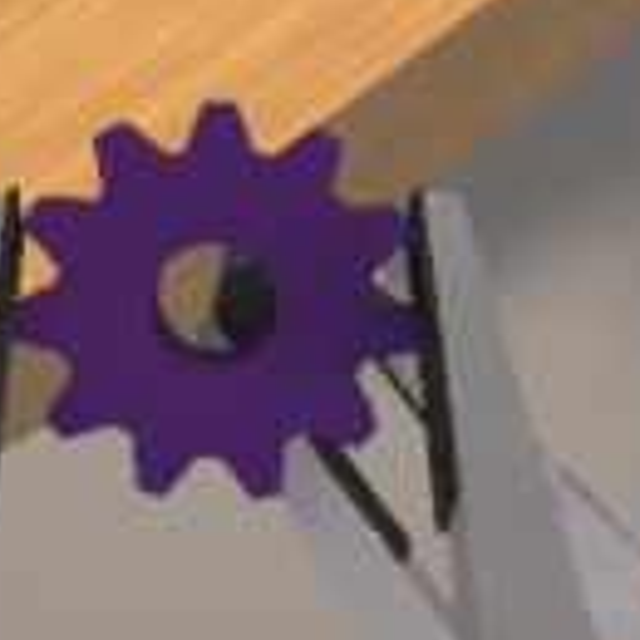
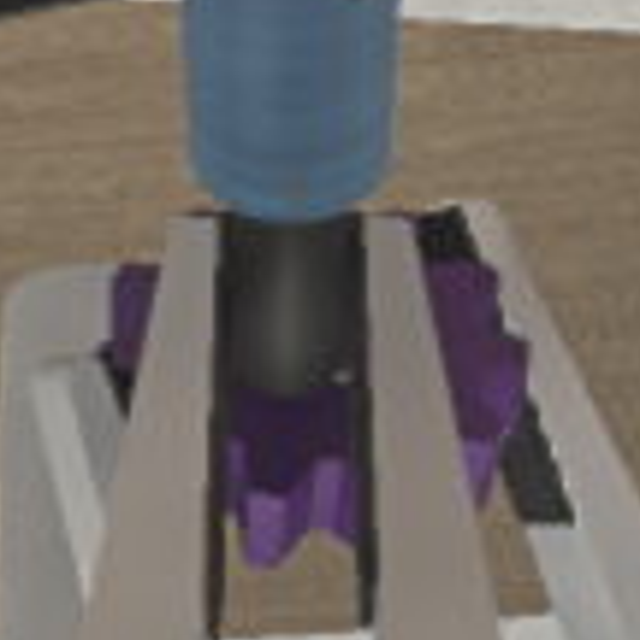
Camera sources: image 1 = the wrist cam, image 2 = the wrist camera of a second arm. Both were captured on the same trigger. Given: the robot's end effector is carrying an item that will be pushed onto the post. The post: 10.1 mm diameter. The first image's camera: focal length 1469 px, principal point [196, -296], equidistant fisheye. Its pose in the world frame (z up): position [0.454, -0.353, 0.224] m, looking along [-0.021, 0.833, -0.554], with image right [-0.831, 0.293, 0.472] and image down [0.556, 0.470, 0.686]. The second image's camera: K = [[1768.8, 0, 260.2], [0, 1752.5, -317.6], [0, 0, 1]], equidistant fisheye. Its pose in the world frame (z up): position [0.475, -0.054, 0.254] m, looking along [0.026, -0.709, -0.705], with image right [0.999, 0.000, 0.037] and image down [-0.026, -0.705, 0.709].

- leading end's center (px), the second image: [315, 334]
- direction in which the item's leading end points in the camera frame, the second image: [0.06, -0.90, -0.44]
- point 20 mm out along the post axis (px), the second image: [290, 478]
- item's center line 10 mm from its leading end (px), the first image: [213, 305]
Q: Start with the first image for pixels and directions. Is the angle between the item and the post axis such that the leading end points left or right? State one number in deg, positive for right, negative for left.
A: -5
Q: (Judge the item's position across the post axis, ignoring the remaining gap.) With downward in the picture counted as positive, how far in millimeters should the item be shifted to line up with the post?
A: +1.9 mm
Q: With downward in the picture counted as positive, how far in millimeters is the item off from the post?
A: -1.9 mm
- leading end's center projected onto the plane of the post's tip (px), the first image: [220, 289]
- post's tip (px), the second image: [290, 354]
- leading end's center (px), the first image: [218, 291]
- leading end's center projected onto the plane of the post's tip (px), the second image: [315, 321]
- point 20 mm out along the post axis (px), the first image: [237, 339]
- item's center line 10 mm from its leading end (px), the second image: [306, 402]
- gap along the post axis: 1.9 mm
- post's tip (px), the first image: [261, 307]
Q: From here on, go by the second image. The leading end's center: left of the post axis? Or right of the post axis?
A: right
